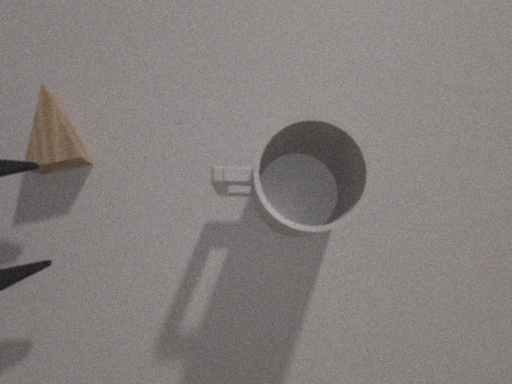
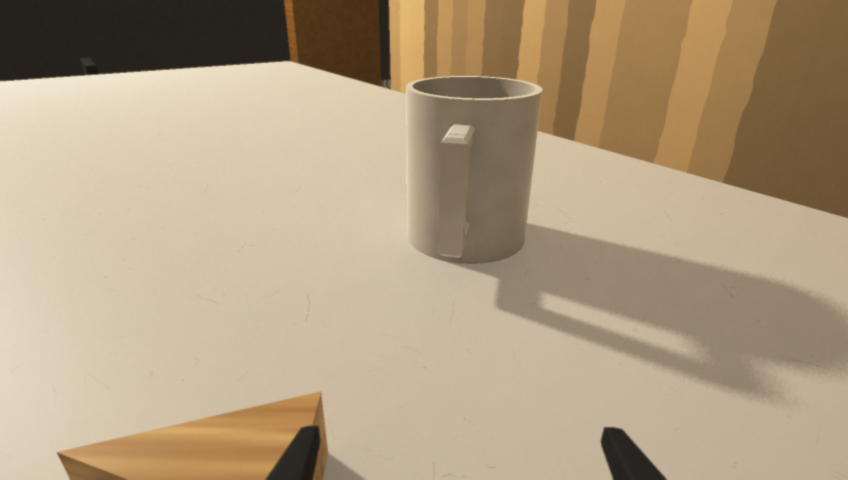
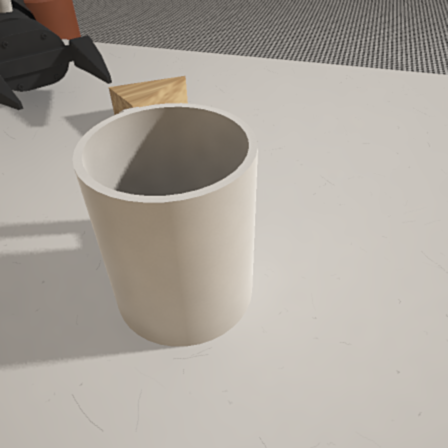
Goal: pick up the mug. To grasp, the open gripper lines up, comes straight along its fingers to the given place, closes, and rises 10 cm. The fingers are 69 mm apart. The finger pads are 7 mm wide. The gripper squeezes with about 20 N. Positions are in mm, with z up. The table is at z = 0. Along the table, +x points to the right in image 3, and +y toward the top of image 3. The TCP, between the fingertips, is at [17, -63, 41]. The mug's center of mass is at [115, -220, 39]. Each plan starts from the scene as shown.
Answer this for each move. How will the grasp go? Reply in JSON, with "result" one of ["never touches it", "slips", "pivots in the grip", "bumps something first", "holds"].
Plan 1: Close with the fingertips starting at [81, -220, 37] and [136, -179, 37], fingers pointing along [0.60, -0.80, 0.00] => {"result": "bumps something first"}
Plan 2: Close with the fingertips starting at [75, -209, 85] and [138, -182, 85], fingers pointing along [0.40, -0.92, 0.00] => {"result": "slips"}
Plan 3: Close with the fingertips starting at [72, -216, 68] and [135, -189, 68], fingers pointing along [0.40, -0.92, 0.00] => {"result": "holds"}
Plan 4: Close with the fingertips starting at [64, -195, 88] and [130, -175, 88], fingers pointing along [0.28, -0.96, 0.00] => {"result": "never touches it"}
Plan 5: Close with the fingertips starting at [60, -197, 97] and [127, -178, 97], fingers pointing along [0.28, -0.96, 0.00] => {"result": "never touches it"}
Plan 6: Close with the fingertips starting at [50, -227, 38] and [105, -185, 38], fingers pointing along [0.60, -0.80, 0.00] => {"result": "bumps something first"}
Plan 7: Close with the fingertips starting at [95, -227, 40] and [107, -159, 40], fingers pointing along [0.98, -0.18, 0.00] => {"result": "bumps something first"}
